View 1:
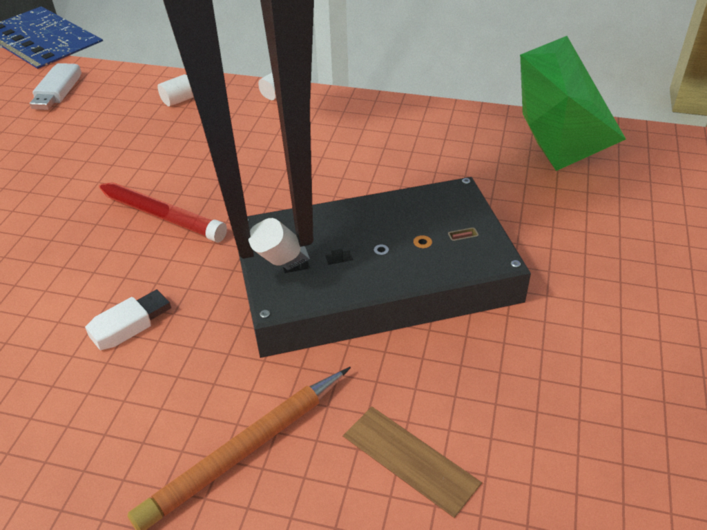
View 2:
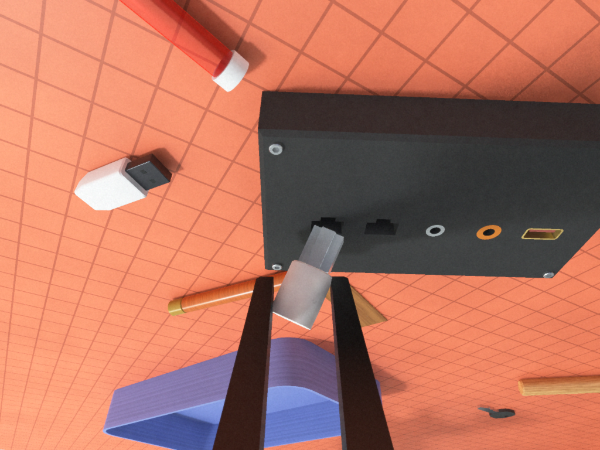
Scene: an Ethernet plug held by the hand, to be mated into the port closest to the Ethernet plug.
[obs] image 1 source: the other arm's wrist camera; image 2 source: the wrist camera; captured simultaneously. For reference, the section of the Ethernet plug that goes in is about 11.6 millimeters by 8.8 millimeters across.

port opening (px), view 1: (296, 265)
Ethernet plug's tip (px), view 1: (296, 258)
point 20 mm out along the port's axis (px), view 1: (292, 233)
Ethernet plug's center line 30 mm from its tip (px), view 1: (270, 238)
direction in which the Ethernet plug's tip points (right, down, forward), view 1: [0.30, 0.28, 0.91]
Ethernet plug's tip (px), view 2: (329, 233)
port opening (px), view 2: (326, 227)
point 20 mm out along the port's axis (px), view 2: (328, 272)
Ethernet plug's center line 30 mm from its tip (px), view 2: (295, 308)
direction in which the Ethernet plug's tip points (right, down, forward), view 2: [0.41, -0.88, 0.25]
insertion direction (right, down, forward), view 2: [0.01, -0.77, 0.63]
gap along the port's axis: 3.5 mm
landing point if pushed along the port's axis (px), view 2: (329, 225)
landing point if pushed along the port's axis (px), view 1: (297, 264)

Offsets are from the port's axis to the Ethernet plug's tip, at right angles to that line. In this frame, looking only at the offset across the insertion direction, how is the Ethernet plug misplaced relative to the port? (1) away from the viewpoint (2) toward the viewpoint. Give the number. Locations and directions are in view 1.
1

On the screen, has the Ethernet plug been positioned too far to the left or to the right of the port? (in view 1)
It has been positioned too far to the right.

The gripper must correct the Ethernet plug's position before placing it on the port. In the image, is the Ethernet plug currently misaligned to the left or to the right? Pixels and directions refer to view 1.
To the right

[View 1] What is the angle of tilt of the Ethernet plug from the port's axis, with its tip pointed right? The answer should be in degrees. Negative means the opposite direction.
20

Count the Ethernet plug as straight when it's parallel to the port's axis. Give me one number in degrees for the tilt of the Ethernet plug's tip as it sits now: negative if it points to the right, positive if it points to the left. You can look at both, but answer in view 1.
-20°

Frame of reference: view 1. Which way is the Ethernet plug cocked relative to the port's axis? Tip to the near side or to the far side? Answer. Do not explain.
far side

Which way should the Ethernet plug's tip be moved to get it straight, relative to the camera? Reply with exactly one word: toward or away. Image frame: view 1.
toward

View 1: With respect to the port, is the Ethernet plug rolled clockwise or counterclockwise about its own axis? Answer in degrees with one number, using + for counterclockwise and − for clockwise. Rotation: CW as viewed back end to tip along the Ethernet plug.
3
